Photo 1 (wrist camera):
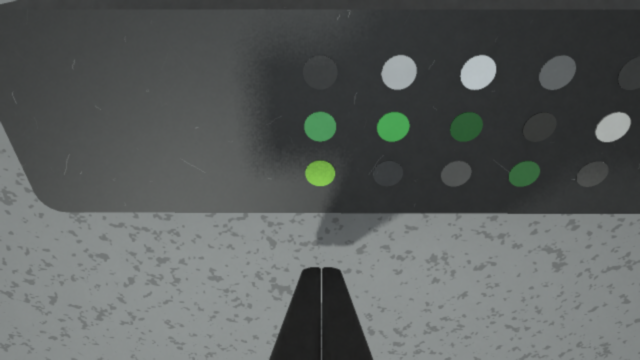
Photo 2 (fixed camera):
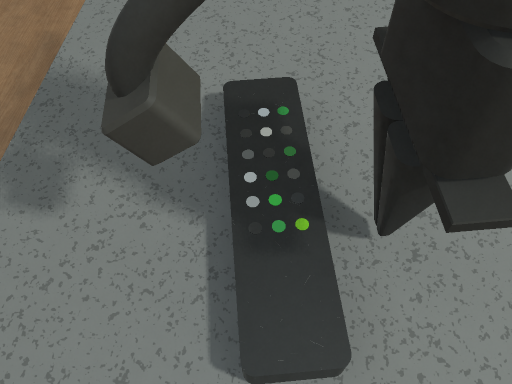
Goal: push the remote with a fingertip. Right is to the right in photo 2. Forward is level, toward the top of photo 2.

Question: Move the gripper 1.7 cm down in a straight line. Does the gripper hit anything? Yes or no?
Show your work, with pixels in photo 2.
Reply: Path of the gripper's tip: (381, 226) to (374, 241)
Height above the table: 0.9 cm to -0.8 cm
After 1.0 cm, a finger hits the table at (381, 233).
Answer: Yes
